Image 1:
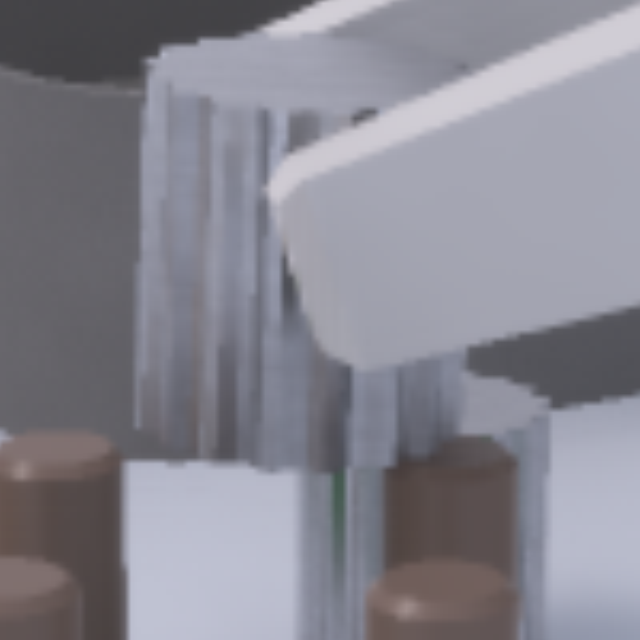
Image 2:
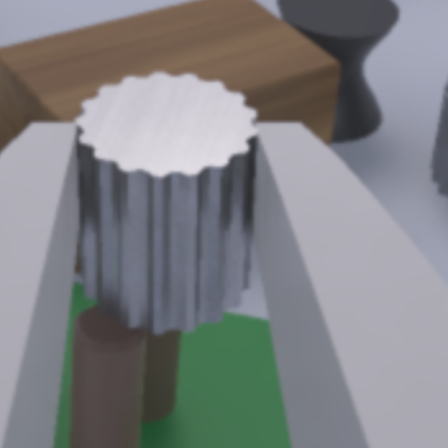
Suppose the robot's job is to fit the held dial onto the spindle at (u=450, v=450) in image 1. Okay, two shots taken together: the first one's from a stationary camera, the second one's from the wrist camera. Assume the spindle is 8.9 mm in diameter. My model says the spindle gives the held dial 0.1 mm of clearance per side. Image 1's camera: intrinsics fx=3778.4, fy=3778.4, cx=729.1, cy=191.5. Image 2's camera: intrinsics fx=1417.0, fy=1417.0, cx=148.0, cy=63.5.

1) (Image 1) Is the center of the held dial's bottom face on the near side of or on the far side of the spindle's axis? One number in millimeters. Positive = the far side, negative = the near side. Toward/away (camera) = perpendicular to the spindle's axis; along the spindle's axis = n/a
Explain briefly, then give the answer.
Image 1: bottom at [299, 417], spindle at [450, 450]
Image 2: bottom at [165, 275], spindle at [109, 322]
Let g be the gap along the axis, d the offset away from image 1's camera, and s the offset to the right in image 1
s ≈ -9.7 mm
In image 1 it looks 2.1 mm out along the axis: 0.95 g + 0.3 d + 0.01 s = 2.1
In image 2 it looks 6.7 mm across the axis (right is positive): 0.98 d - 0.2 s = 6.7
Solving: g = 0.8 mm, d = 4.9 mm
=> +4.9
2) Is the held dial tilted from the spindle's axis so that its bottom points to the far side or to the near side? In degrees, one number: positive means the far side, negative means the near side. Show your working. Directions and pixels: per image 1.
If it were straight, the held dial would be seen about 73° from end-on
It's seen about 71° from end-on
Its top leans 73 - 71 = 2° to the near side, so its bottom points to the far side
=> +2
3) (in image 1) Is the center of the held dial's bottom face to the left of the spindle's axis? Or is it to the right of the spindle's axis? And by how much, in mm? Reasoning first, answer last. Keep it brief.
Bottom at [299, 417], spindle at [450, 450]
Gap along the axis ≈ 0.7 mm
Pushed straight on, it lands at [299, 428]
Its miss has a component of 150.3 px left
Scale that way ≈ 15.52 px/mm
Offset = 150.3 / 15.52 = 9.7 mm
=> left, 9.7 mm
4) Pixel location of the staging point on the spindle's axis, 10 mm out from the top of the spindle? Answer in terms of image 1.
[451, 300]
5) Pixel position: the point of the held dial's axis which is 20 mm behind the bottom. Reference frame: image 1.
[310, 121]
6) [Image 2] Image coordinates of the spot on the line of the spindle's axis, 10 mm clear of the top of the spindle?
[112, 256]
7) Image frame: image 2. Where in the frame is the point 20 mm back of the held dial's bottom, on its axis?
[166, 144]
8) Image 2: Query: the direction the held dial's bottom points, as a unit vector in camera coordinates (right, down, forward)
[0.00, 0.85, 0.53]
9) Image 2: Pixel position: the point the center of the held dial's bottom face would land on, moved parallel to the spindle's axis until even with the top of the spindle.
[165, 279]
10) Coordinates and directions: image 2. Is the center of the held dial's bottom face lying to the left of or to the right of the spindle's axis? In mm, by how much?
right, 6.5 mm
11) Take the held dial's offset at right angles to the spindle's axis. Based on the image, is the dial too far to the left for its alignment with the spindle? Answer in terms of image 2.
No
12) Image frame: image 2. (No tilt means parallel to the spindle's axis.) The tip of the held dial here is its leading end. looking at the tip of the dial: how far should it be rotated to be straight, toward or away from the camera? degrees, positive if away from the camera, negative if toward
-2°
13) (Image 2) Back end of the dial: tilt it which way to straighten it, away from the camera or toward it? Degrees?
Away from the camera, 2°
